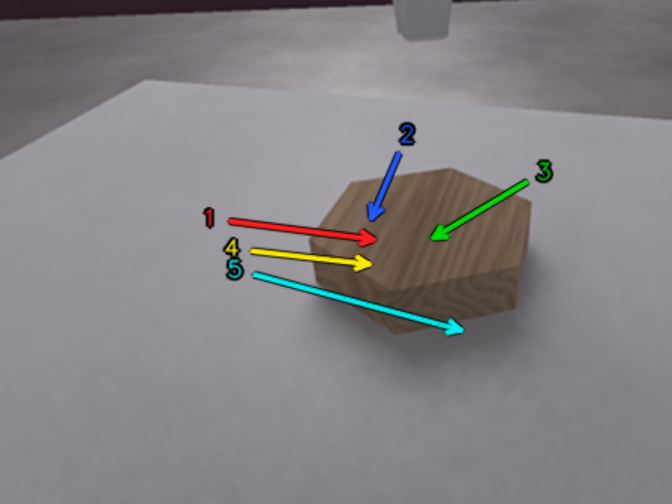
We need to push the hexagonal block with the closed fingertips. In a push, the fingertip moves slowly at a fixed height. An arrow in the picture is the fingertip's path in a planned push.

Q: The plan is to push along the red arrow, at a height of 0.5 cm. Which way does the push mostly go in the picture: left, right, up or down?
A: right

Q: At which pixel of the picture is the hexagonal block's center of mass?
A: [426, 240]

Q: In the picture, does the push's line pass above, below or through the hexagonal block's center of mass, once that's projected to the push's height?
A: Through it

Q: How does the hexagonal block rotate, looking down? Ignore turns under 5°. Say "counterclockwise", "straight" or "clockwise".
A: straight
